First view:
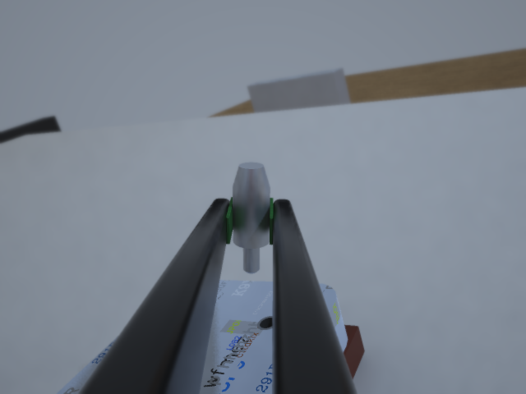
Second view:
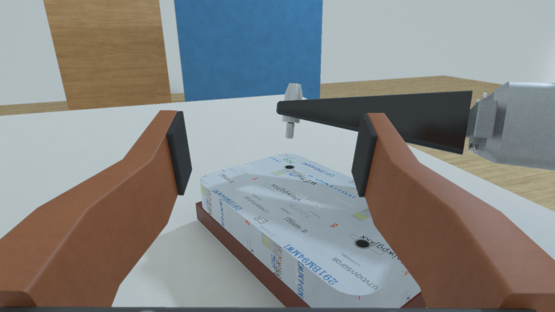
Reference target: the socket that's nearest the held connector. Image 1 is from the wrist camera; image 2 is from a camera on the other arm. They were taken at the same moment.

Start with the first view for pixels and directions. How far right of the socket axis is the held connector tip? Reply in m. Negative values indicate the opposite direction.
0.0000

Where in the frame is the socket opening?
(268, 322)

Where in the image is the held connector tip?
(251, 270)

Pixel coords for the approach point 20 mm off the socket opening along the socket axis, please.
(252, 273)

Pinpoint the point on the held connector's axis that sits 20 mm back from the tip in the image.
(251, 215)

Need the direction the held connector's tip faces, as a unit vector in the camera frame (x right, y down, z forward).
[-0.01, 0.95, 0.31]

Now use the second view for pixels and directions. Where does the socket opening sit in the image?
(289, 167)

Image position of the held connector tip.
(289, 138)

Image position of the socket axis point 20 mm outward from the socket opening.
(289, 139)

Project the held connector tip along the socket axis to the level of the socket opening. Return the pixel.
(289, 167)

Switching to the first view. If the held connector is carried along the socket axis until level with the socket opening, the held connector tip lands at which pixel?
(268, 322)

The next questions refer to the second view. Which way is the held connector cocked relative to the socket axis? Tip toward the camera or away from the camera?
Toward

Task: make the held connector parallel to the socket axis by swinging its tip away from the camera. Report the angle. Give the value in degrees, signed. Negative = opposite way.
15
